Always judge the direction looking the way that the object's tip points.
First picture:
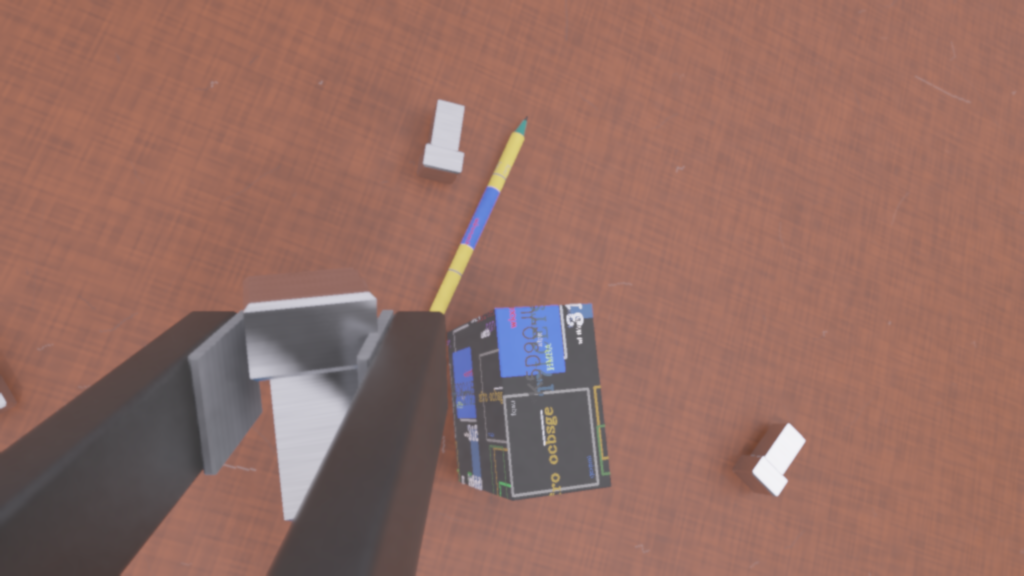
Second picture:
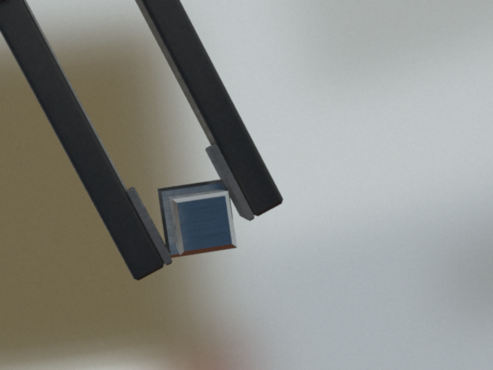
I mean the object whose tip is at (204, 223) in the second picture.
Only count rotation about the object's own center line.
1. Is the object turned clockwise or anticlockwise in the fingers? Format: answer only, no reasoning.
anticlockwise
